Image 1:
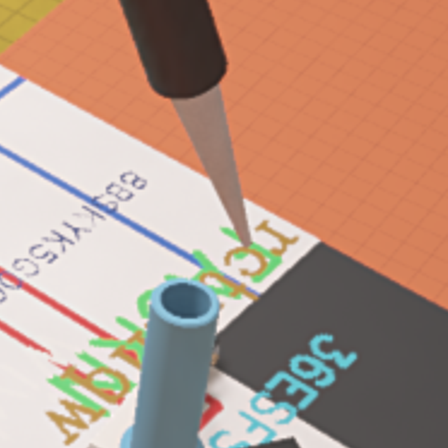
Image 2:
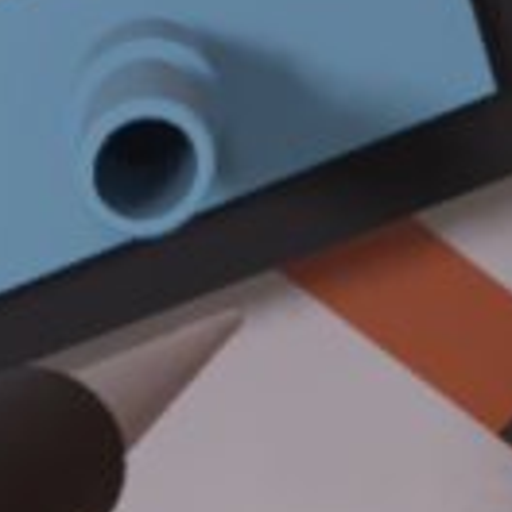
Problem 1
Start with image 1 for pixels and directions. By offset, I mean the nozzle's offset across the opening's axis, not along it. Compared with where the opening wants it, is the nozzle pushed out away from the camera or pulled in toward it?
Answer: Pulled in
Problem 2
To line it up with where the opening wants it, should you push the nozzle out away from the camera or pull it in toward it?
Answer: Push out
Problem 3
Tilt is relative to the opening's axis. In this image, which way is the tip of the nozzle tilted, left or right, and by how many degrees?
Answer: Right, 20 degrees
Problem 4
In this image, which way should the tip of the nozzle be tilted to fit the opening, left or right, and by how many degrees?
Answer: Left, 20 degrees
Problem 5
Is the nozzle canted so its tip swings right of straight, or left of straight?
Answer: Right
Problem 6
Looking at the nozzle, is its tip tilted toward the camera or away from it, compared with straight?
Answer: away
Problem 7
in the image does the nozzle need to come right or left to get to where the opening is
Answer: left
